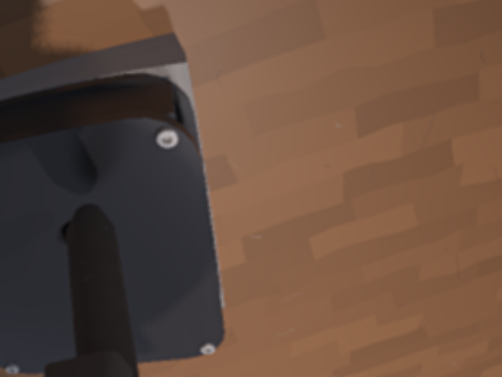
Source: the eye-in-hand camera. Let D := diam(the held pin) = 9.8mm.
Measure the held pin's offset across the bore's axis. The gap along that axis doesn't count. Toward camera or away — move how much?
13.5 mm away from the camera.
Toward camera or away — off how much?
13.5 mm toward the camera.
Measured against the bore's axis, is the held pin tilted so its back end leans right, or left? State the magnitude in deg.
7° right
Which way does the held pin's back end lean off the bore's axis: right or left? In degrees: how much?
7° right
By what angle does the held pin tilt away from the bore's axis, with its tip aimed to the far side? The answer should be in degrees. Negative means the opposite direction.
5
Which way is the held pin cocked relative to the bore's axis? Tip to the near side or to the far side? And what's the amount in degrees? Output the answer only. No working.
5° to the far side
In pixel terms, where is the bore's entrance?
[84, 237]
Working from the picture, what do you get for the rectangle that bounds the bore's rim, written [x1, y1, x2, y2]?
[60, 220, 108, 253]
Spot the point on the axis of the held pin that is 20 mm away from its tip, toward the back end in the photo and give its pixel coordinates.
[97, 286]
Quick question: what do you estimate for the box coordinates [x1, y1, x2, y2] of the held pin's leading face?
[73, 203, 103, 227]
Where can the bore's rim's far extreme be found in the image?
[83, 253]
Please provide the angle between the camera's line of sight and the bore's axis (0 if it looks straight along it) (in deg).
46
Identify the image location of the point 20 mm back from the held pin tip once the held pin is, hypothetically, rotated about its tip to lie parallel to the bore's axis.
[83, 292]
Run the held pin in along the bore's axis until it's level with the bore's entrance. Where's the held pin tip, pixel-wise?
[90, 194]
